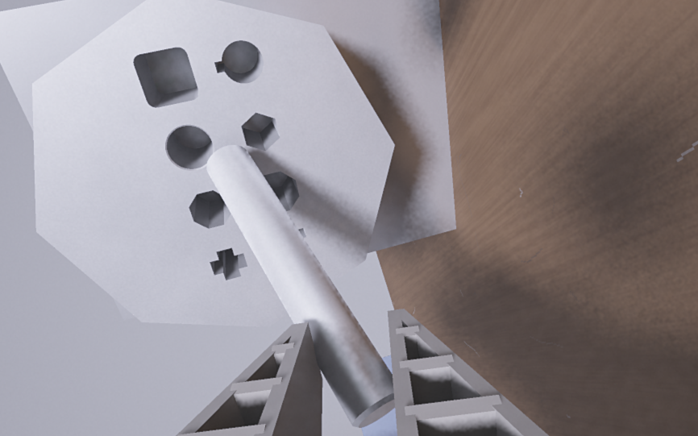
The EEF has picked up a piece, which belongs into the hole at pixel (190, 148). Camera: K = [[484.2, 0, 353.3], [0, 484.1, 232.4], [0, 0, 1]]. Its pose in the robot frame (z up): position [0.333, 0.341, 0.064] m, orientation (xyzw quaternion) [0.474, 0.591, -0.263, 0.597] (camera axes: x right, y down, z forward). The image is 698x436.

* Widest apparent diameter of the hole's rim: 47 px
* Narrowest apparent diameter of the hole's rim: 43 px
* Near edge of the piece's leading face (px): (231, 145)
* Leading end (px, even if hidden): (226, 160)
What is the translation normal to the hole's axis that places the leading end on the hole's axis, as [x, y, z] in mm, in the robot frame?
[-4.6, 0.0, 9.9]
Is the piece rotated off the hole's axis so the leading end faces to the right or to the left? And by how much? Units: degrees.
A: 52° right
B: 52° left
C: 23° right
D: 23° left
D
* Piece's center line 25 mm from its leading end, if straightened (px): (228, 187)
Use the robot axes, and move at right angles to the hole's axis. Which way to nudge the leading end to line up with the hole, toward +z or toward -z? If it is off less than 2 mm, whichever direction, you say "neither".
+z
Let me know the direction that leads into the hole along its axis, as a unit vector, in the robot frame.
[0.00, -1.00, 0.00]
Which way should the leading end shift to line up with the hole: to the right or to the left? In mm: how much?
10.9 mm left
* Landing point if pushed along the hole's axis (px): (226, 154)
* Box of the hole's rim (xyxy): [166, 126, 213, 169]
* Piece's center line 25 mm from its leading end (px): (261, 217)
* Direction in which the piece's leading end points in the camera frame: [-0.52, -0.71, 0.48]
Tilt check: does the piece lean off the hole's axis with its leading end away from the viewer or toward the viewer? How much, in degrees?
24° toward
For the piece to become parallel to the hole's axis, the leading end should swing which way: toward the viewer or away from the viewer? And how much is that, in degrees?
24° away
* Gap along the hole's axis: 6.3 mm
